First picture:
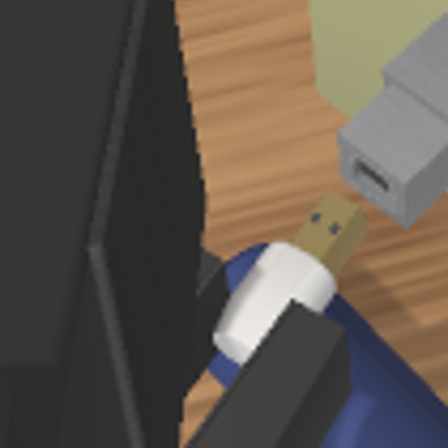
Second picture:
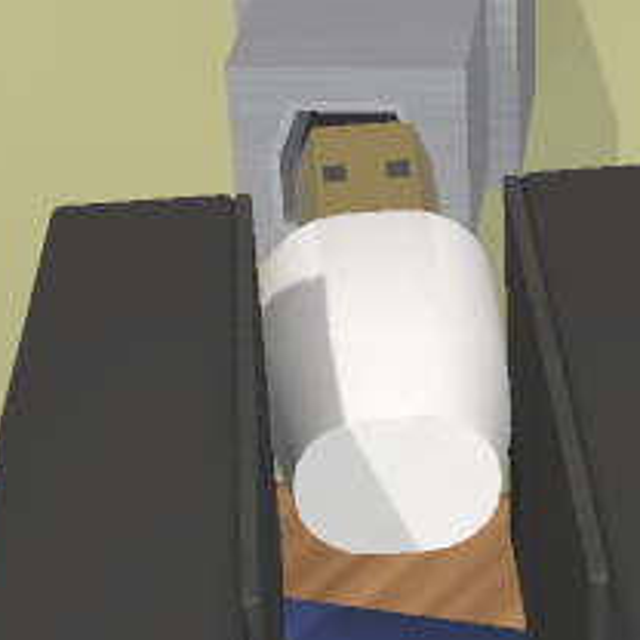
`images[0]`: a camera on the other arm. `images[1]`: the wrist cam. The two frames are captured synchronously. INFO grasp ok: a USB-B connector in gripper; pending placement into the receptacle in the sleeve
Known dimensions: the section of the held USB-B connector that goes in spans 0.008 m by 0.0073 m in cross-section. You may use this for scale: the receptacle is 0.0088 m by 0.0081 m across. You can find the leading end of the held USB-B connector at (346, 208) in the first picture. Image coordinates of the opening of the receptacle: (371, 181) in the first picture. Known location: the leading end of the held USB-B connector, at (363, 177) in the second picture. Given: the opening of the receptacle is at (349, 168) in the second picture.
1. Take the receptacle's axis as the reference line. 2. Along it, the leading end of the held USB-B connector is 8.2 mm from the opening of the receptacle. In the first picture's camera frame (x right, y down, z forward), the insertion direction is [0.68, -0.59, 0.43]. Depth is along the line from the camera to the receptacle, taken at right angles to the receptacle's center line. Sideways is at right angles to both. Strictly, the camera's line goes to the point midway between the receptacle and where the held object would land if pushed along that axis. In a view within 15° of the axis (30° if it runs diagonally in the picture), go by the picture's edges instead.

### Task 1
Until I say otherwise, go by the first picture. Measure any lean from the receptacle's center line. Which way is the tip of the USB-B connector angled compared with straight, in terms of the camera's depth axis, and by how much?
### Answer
Away from the camera, 5°

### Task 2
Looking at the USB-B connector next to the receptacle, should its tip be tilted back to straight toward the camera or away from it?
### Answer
Its tip should be tilted back toward the camera.

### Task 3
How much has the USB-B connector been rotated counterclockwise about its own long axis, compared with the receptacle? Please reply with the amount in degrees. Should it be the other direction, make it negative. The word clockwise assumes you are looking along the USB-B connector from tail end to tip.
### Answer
0

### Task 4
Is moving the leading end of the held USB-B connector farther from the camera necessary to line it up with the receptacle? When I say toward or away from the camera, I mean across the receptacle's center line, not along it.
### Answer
Yes

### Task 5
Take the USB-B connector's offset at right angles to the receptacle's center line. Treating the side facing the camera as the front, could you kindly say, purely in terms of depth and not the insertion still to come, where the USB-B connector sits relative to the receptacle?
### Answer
In front of it

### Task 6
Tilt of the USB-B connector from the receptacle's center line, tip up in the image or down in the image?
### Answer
Up

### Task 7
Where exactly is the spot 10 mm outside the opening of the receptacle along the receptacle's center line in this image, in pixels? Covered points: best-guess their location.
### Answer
(329, 221)

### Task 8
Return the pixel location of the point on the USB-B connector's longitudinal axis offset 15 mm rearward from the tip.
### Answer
(293, 280)

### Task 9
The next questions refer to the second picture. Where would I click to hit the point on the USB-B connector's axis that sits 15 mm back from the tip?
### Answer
(379, 319)

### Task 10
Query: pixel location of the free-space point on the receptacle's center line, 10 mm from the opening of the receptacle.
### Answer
(325, 254)

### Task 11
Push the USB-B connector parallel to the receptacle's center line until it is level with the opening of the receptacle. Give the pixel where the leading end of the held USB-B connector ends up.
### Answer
(381, 109)

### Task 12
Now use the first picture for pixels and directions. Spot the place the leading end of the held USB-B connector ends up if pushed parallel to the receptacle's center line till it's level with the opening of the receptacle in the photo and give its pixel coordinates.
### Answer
(381, 175)

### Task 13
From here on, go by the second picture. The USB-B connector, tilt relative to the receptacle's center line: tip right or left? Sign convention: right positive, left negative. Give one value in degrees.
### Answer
-10

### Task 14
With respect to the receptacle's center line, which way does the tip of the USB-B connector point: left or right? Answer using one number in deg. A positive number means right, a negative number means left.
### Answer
-10
